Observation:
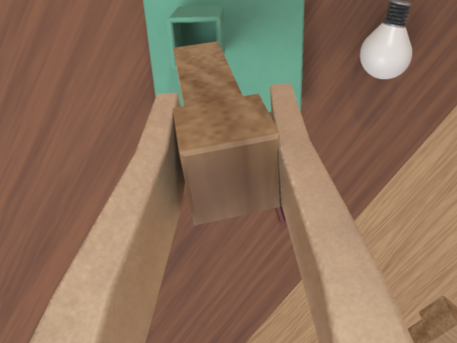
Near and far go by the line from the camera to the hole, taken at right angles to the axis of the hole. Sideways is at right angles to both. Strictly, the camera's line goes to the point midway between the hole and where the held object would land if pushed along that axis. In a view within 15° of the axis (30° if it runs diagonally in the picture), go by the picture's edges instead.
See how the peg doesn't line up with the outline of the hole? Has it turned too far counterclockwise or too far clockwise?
counterclockwise

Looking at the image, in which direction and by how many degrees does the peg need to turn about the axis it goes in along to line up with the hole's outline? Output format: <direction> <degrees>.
clockwise 3

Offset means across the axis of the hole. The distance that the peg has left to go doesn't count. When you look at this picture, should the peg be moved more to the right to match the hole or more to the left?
left

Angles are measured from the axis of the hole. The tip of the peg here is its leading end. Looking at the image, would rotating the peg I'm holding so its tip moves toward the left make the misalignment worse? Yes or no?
Yes

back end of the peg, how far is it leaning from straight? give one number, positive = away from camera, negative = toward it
+2°

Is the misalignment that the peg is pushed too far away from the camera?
Yes

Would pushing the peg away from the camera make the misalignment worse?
Yes
